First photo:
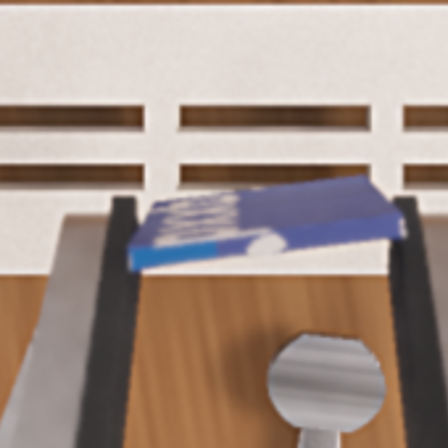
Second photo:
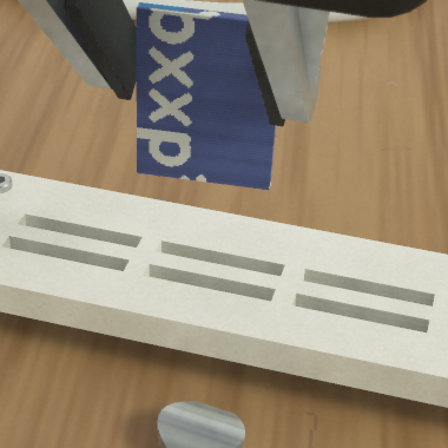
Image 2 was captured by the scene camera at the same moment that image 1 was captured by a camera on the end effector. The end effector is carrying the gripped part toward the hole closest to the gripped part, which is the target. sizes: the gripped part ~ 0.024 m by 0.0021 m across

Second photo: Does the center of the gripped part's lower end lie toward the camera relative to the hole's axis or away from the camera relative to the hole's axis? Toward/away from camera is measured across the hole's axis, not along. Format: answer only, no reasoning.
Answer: Away
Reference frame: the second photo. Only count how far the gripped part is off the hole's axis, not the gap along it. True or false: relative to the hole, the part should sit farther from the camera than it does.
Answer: False
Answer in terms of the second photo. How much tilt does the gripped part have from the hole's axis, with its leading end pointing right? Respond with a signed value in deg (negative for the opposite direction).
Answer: -1.6
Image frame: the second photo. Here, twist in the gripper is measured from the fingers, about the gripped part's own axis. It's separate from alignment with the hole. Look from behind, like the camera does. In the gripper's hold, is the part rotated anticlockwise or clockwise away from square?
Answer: It's rotated anticlockwise by 6.8 degrees.
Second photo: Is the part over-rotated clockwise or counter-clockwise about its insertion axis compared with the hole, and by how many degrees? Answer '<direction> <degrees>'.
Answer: counter-clockwise 6.8
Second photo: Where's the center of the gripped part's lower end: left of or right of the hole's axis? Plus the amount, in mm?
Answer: Left, 1.2 mm
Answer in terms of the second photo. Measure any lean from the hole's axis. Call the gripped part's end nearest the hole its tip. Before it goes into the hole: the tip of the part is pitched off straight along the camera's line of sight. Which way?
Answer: Toward the lens
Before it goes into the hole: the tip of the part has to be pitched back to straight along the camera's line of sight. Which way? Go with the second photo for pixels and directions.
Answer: Away from the lens
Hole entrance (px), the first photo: (273, 177)
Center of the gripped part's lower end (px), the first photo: (261, 197)
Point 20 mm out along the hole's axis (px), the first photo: (274, 202)
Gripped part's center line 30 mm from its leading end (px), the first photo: (266, 239)
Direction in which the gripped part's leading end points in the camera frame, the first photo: [-0.02, 0.11, 0.99]
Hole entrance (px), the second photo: (209, 282)
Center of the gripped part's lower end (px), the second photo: (203, 179)
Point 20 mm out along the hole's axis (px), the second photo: (210, 198)
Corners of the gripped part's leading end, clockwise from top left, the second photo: (139, 167), (270, 184), (269, 191), (136, 173)
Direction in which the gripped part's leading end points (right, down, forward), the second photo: [-0.06, 0.78, 0.63]
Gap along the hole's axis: 23.1 mm
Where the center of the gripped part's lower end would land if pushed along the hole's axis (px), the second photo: (202, 277)
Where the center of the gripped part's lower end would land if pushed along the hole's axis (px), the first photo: (261, 169)
